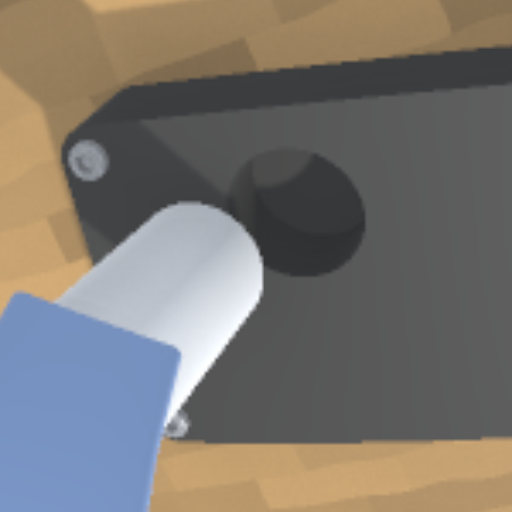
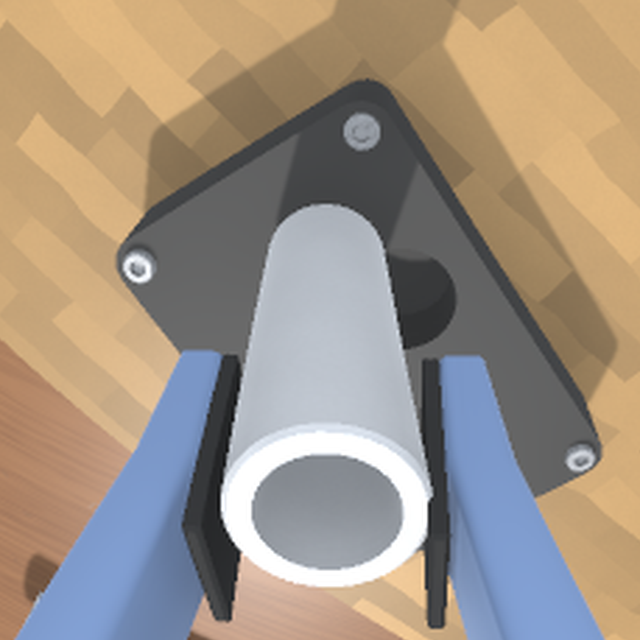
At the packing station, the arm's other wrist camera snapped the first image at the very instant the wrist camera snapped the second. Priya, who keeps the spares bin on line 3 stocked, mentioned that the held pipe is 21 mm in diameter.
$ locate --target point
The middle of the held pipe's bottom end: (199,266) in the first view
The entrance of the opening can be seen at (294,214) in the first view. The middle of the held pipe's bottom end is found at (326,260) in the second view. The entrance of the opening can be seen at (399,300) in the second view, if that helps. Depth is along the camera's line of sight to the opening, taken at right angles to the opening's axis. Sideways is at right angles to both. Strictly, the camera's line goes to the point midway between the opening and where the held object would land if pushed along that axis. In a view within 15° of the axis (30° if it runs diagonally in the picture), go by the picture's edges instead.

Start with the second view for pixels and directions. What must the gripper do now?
Tilt the held pipe's tail end 4 degrees to the left and 5 degrees away from the viewer, pivoting on its leading end. Move the held pipe 14.1 mm to the right and 8.9 mm away from the viewer. Then guide it straight in.
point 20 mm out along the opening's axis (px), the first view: (258,282)
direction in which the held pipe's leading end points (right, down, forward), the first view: [0.15, -0.28, 0.95]
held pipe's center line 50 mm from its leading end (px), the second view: (325,402)
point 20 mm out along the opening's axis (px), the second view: (399,355)
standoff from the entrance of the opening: 4.4 mm
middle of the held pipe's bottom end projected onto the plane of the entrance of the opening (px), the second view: (328,250)
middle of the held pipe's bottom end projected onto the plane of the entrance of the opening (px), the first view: (208,253)
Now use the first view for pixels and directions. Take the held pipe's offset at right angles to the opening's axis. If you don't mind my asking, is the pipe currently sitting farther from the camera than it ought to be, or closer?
farther
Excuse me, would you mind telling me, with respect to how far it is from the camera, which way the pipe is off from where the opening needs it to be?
Too far from the camera
